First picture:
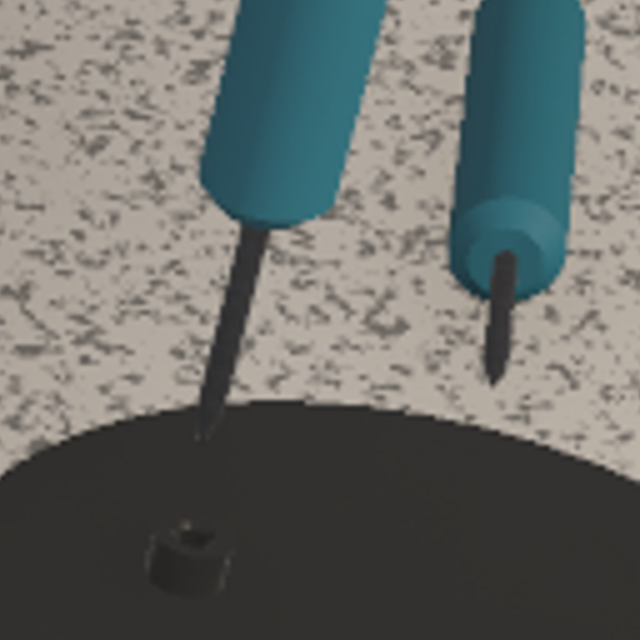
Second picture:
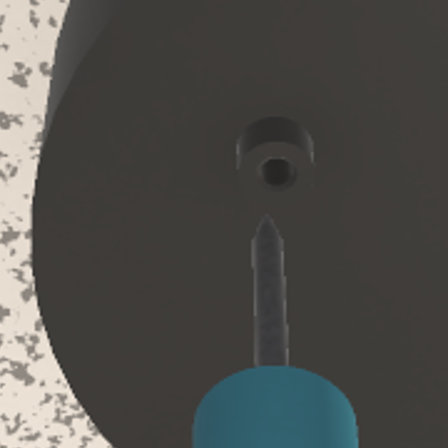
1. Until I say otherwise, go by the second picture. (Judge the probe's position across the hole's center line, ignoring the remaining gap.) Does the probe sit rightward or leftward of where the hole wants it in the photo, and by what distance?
Leftward, 1 mm

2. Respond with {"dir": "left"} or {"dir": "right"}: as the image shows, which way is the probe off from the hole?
{"dir": "left"}

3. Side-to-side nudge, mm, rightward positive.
1 mm

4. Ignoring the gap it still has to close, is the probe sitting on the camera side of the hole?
Yes

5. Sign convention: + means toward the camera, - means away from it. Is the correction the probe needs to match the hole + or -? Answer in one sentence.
The correction is -.

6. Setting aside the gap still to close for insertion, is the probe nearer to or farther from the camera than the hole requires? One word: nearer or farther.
nearer
